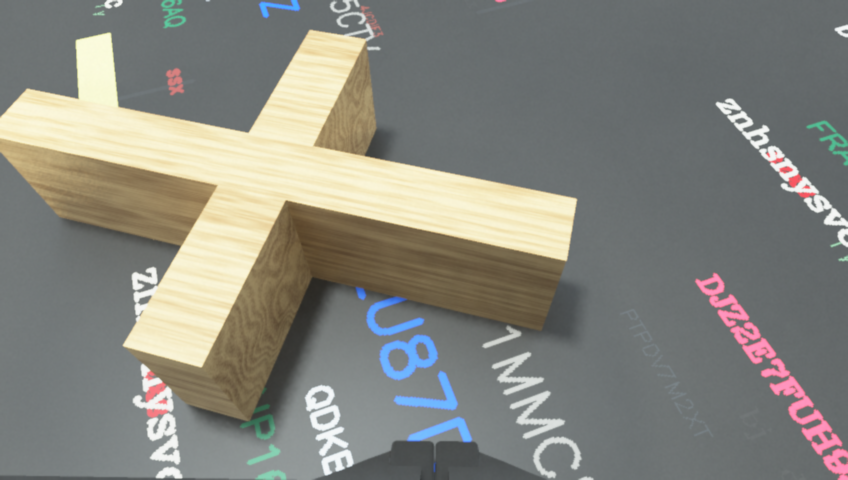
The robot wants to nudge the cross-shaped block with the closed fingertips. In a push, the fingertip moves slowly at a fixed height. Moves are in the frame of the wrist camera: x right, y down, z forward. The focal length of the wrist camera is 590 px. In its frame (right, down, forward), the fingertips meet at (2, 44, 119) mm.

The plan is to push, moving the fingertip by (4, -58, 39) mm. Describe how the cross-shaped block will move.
It slides, and turns counterclockwise by about 30° (seen from above).
